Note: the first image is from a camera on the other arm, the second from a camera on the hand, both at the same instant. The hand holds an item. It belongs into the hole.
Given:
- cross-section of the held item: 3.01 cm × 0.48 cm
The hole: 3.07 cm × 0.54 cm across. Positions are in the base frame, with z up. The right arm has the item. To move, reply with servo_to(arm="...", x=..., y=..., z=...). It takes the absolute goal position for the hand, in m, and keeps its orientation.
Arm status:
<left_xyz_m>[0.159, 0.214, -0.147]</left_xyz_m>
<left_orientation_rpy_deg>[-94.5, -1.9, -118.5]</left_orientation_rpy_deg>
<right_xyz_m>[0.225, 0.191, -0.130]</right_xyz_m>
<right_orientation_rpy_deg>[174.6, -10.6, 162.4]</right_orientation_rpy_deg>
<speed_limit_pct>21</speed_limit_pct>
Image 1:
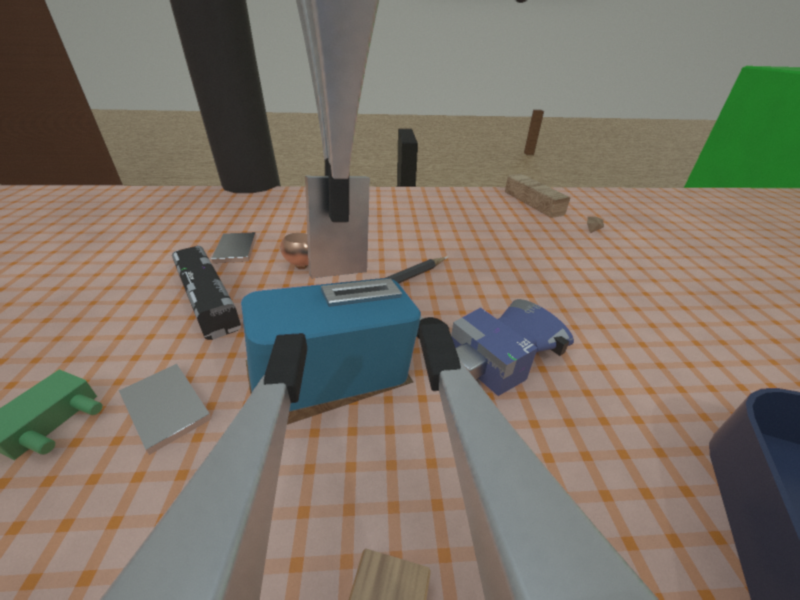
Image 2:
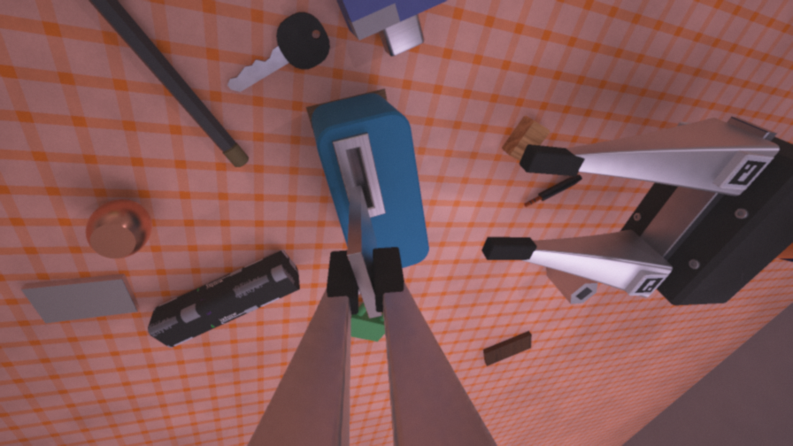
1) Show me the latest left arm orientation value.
[-94.5, -1.9, -118.5]
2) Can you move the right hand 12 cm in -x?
servo_to(arm="right", x=0.105, y=0.191, z=-0.130)
